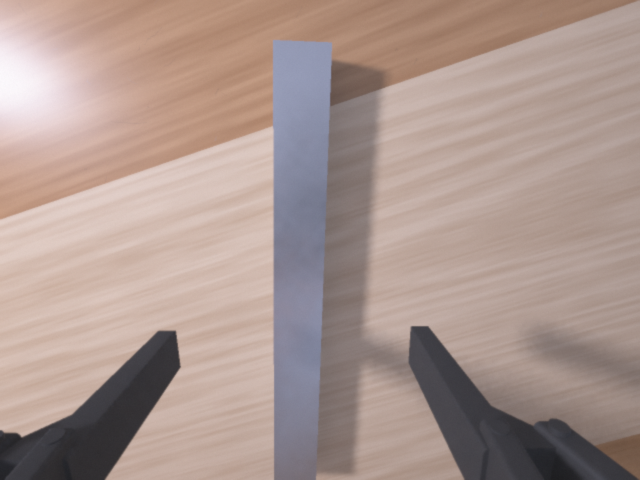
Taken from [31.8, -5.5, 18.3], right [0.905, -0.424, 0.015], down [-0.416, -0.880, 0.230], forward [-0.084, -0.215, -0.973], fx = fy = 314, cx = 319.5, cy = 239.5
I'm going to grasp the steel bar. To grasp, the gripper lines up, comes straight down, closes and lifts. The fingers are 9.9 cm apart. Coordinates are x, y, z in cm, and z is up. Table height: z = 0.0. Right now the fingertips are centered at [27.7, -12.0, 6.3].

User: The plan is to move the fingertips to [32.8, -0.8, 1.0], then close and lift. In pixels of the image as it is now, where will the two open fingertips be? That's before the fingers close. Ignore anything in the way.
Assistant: [194, 70] and [391, 69]

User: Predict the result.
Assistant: It swings in the fingers, since they grip too far from its center of mass.

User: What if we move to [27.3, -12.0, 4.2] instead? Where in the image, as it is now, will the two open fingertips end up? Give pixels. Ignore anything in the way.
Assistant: [189, 328] and [389, 324]

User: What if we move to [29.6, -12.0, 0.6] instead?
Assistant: [246, 283] and [411, 280]

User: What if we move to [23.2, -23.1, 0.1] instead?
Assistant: [242, 450] and [381, 447]

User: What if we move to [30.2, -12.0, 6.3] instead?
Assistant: [230, 326] and [464, 322]
